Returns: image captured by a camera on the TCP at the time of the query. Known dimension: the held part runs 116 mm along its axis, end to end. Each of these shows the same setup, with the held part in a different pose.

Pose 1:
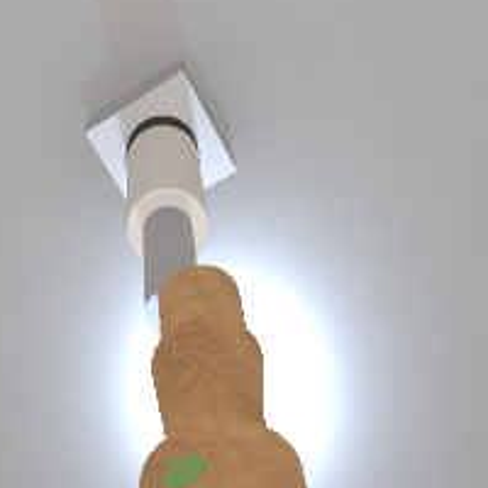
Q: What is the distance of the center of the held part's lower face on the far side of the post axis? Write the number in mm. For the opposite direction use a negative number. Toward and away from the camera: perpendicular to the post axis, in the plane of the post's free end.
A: -2.2
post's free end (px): (173, 313)
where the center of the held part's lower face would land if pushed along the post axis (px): (199, 300)

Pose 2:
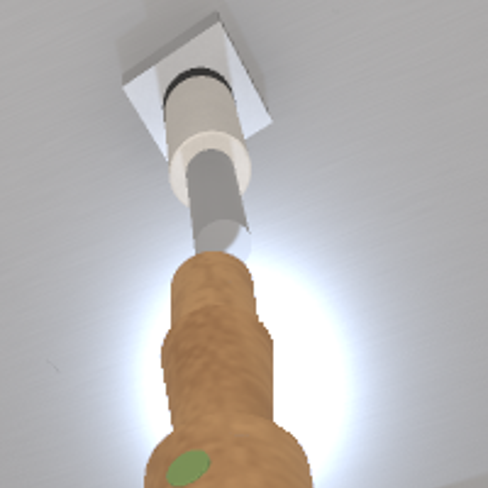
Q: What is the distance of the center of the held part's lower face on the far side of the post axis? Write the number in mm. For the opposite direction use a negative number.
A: 2.8
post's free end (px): (223, 247)
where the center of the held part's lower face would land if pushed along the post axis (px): (208, 262)

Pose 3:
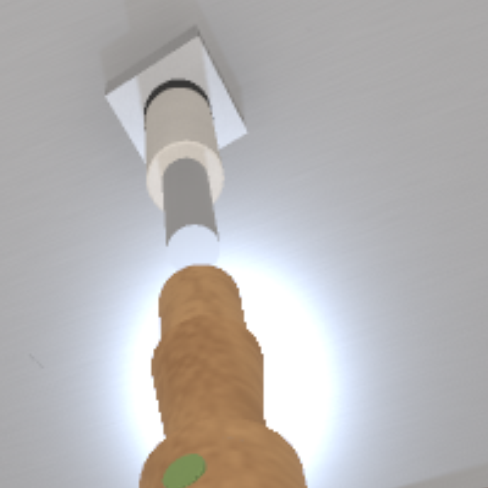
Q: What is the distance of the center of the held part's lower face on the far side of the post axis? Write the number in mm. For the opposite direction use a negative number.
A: 0.0
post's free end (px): (193, 250)
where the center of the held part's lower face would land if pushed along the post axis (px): (193, 250)

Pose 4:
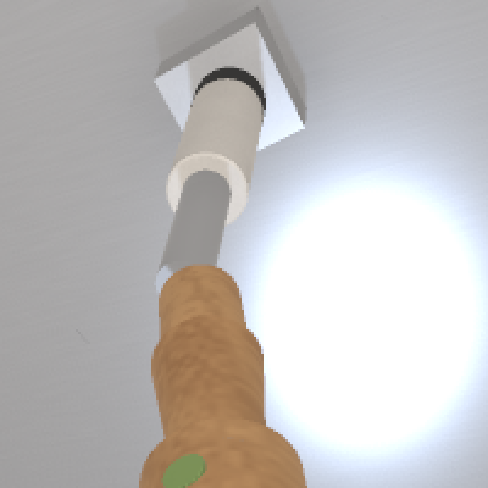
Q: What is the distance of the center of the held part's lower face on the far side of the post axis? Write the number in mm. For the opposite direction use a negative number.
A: -2.3
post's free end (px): (183, 285)
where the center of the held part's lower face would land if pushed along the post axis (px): (204, 281)
